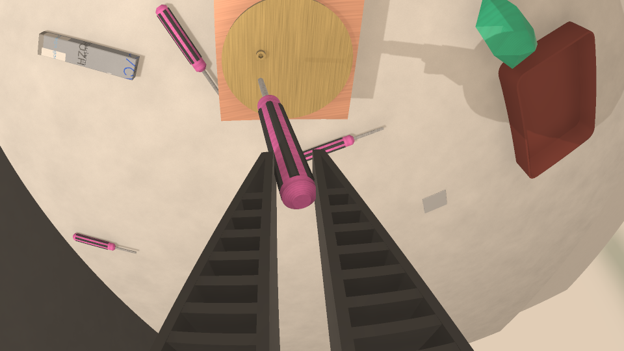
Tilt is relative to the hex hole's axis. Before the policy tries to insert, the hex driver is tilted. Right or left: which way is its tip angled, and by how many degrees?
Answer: Left, 7 degrees
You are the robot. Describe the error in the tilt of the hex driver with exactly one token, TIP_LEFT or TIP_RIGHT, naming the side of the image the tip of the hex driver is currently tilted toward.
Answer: TIP_LEFT
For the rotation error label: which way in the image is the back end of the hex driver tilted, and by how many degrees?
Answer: Right, 7°
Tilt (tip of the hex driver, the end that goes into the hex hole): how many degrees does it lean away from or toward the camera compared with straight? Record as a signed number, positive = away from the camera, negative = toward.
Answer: 3°
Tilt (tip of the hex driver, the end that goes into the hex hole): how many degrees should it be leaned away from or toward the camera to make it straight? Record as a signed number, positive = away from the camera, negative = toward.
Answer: -3°
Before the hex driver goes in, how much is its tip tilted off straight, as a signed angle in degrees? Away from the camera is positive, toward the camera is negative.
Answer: +3°
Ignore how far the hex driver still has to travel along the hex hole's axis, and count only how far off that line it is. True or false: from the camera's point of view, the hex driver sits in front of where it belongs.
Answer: False
